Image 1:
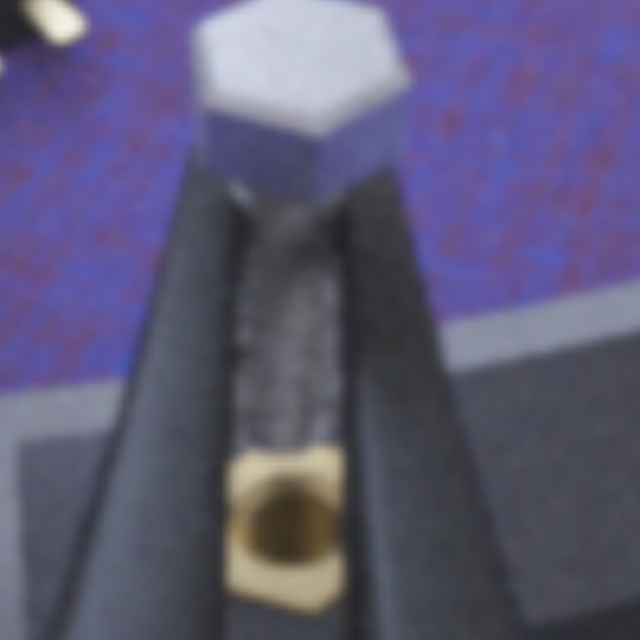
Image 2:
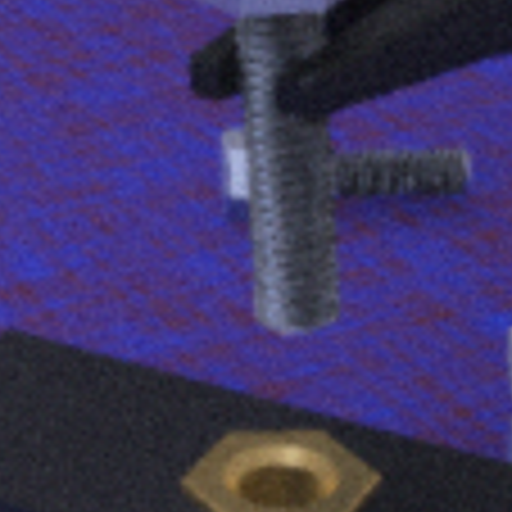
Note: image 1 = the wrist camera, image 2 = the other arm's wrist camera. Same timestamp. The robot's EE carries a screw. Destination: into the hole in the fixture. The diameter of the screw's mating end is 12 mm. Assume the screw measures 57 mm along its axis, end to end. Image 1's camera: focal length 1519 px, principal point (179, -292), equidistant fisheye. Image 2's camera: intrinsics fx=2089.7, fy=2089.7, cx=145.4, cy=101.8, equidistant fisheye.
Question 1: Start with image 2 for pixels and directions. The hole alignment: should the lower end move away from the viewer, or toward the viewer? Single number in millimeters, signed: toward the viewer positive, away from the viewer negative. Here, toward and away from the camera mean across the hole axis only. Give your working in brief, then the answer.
Image 2: lower end at (298, 315), hole at (281, 476)
Image 1: lower end at (279, 421), hole at (294, 518)
Let g be the gap along the axis, d the offset away from image 2's camera, and s the offset to the right in image 2
s ≈ 1.8 mm
In image 2 it looks 22.3 mm out along the axis: 0.84 g + 0.55 d = 22.3
In image 1 it looks 11.8 mm out along the axis: 0.55 g - 0.72 d - 0.42 s = 11.8
Solving: g = 25.3 mm, d = 1.9 mm
Final answer: 1.9
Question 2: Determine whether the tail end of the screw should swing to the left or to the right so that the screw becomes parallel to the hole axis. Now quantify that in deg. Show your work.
Lower end at (298, 315)
30 mm back along its center line: (285, 113)
If it were straight, that would be at (303, 116)
The difference has a component of 18.1 px to the left
At about 7.54 px/mm, that's 18.1 / 7.54 = 2.4 mm
Its tail end leans asin(2.4 / 30) = 5° that way, so its lower end points to the right
Final answer: Right, 5°
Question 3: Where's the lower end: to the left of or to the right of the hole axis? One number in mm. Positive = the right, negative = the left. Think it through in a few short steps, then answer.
Lower end at (298, 315), hole at (281, 476)
Gap along the axis ≈ 25.4 mm
Pushed straight in, it lands at (294, 469)
Its miss has a component of 12.6 px to the right
Scale that way ≈ 6.96 px/mm
Offset = 12.6 / 6.96 = 1.8 mm
Final answer: 1.8
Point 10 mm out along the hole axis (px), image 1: (289, 476)
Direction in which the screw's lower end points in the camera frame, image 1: [0.01, 0.90, 0.44]
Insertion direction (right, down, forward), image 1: [0.10, 0.89, 0.44]
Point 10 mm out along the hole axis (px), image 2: (282, 417)
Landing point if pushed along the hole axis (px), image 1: (291, 535)
